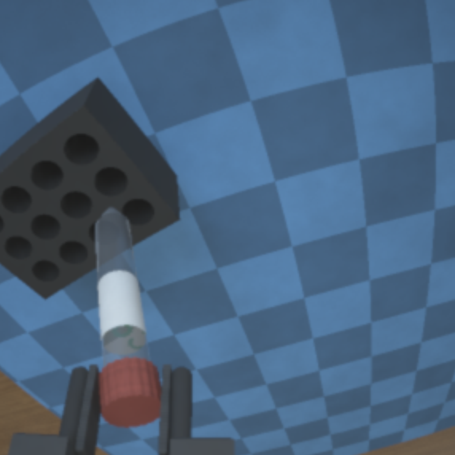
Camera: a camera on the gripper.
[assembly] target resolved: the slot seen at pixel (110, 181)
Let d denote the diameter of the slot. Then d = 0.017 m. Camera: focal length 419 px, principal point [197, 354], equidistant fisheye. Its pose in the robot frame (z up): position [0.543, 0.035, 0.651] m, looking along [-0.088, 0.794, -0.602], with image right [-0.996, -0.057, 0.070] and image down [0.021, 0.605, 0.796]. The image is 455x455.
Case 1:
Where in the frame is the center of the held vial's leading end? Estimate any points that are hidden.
[111, 210]
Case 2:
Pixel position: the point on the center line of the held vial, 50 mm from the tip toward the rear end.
[117, 278]
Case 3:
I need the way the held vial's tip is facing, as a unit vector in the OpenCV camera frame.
[-0.20, -0.78, 0.60]
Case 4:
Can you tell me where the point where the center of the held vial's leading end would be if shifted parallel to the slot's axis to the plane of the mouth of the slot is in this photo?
[113, 197]
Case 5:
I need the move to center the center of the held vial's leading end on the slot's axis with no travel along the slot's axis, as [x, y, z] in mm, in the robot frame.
[0.7, -8.9, 0.0]
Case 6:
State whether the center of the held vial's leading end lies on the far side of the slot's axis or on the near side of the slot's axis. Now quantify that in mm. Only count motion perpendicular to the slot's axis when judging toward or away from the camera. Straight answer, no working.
far side, 8.6 mm
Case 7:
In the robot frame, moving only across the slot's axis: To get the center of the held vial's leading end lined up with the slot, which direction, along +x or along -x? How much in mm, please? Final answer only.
+x, 0.7 mm
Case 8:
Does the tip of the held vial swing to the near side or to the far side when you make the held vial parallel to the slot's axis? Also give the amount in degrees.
near side, 2°
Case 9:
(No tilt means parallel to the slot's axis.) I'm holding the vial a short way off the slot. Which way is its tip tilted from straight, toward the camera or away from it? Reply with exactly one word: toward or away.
away
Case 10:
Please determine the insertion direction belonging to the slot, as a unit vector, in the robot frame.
[0.00, 0.00, -1.00]
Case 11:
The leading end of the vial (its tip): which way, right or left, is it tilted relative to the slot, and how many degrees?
Left, 7°
